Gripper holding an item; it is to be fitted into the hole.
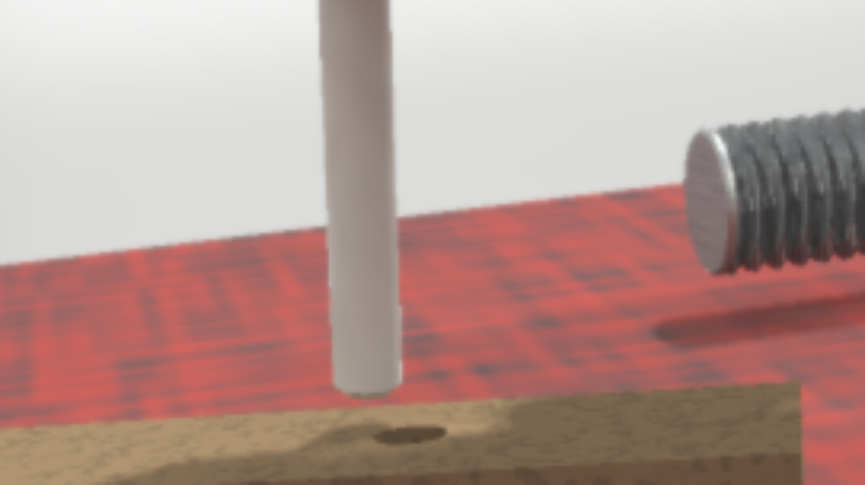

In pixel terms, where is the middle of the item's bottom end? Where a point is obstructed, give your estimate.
x=368, y=392
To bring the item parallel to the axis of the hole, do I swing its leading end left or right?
Right
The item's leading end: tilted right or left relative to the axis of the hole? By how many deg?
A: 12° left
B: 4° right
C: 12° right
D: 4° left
D
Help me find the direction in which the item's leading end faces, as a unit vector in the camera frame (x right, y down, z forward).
[0.03, 0.89, 0.45]
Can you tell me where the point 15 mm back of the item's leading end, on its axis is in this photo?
x=360, y=165
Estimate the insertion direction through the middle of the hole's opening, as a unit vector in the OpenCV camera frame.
[0.10, 0.94, 0.33]
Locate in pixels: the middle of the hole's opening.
x=410, y=435
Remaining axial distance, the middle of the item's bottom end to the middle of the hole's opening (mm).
2.2 mm
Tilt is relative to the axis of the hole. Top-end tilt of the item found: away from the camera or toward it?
The top end is tilted 7° toward the camera.
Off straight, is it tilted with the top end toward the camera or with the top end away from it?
Top toward
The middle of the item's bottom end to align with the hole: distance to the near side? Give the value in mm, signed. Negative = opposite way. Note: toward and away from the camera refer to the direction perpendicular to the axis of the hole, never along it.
3.9
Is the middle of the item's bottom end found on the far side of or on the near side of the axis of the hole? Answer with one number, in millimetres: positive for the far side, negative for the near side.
3.9
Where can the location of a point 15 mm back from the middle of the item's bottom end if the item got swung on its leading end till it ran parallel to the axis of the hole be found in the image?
x=344, y=160
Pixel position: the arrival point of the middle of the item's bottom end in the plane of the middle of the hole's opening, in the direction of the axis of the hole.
x=371, y=424
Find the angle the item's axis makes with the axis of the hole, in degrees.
8
